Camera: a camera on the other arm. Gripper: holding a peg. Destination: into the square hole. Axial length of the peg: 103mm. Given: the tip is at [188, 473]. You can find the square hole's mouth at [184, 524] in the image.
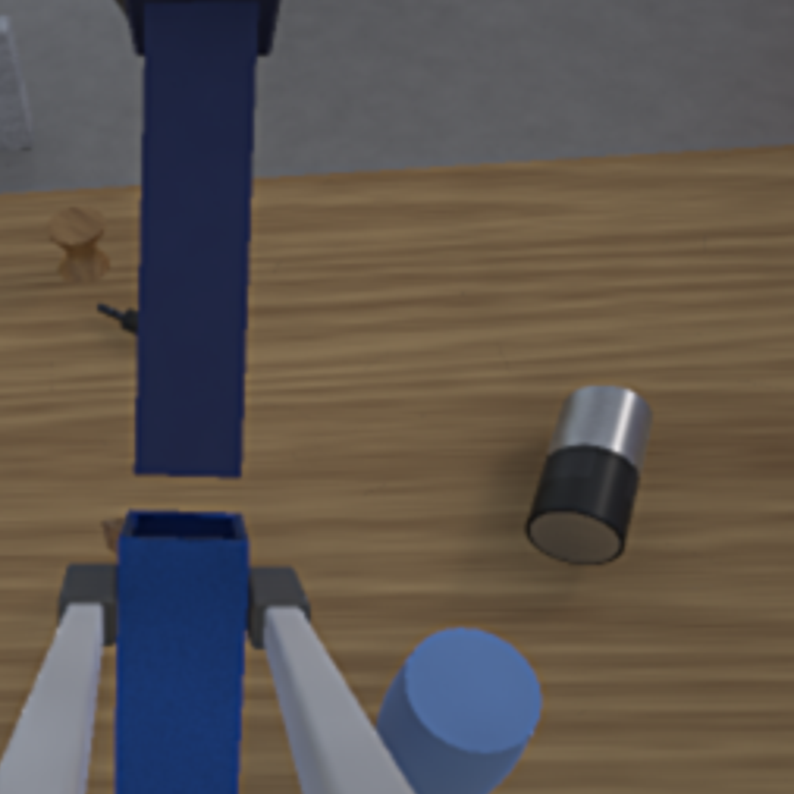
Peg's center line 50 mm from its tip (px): [197, 165]
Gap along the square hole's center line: 10.2 mm
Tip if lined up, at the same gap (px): [186, 467]
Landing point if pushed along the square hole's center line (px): [186, 532]
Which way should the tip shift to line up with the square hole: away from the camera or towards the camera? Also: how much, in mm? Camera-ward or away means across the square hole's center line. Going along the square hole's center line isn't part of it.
Can't tell exactly from this view: somewhere between 4.0 mm away and 14.0 mm away. I'd look again from closer, or from another side.
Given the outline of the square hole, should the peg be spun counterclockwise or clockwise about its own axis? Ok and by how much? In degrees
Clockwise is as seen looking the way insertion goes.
Counterclockwise, 1°
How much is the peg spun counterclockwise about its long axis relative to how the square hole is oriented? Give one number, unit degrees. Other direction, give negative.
-1
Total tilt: 6°
